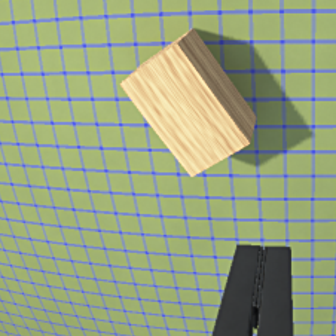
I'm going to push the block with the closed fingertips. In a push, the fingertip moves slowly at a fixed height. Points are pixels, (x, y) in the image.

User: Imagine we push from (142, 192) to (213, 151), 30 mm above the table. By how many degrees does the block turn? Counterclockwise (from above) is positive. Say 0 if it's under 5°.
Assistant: 27
